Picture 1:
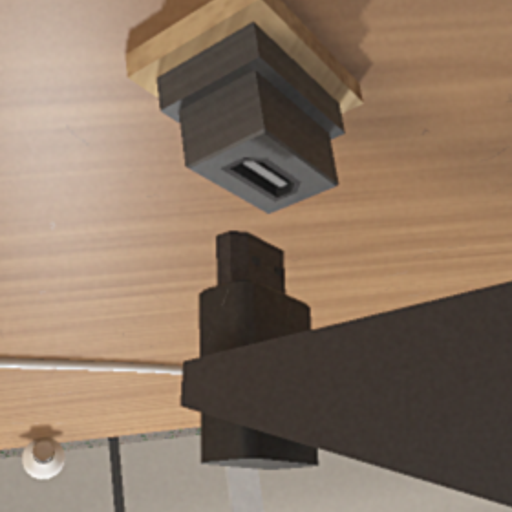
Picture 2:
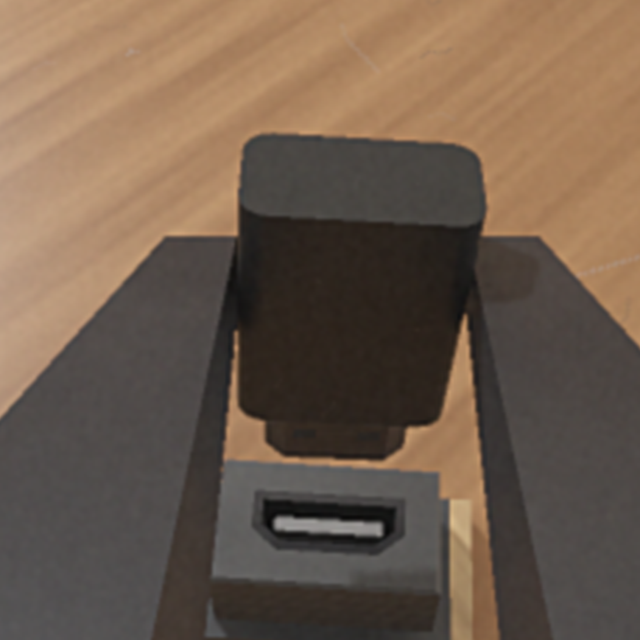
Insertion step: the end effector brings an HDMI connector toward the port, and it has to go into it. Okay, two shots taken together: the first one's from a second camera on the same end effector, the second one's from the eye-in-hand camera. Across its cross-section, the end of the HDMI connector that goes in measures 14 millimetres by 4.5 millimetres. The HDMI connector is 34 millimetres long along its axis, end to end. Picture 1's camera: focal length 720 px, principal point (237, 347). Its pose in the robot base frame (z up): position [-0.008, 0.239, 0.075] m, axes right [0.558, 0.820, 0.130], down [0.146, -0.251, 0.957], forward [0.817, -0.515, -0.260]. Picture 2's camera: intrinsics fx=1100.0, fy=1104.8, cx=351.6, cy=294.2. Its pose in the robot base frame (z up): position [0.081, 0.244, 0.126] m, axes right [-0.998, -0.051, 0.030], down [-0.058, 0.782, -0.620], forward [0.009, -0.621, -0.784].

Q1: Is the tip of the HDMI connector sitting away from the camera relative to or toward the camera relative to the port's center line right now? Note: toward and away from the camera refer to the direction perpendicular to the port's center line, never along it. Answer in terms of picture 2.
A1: Away
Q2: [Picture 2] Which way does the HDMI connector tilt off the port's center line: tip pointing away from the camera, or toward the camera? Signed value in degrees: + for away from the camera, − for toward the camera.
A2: -5.5
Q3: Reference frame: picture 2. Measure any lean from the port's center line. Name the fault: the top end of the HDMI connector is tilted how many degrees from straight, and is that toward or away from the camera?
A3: 5.5 degrees away from the camera
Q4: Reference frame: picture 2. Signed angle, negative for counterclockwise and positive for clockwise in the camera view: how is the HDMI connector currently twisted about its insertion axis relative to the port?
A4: -3.0°
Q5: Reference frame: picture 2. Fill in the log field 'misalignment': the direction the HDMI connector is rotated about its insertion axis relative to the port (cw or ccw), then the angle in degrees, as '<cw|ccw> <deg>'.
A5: ccw 3.0
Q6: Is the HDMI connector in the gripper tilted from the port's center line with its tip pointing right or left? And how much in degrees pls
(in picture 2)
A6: Left, 2.7°
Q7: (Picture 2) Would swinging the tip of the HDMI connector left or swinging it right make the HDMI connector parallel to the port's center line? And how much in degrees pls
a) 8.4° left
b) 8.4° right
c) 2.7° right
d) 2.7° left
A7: c
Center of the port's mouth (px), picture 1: (266, 178)
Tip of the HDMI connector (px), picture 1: (254, 243)
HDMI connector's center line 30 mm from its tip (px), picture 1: (261, 434)
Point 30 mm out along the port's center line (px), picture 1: (295, 360)
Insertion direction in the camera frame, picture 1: [-0.13, -0.96, 0.26]
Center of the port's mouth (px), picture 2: (328, 523)
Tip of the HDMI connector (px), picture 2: (333, 442)
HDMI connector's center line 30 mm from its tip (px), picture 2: (358, 219)
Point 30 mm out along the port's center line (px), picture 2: (333, 358)
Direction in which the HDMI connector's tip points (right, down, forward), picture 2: [-0.08, 0.69, 0.72]
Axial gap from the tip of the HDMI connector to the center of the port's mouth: 10.0 mm
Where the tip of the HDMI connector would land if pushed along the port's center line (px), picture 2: (332, 490)
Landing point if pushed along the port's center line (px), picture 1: (246, 186)
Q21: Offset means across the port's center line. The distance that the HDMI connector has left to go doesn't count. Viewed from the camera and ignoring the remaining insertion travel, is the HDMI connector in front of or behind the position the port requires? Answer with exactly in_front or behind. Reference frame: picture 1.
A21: behind
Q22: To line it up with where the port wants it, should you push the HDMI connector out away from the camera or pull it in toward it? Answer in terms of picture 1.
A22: Pull in
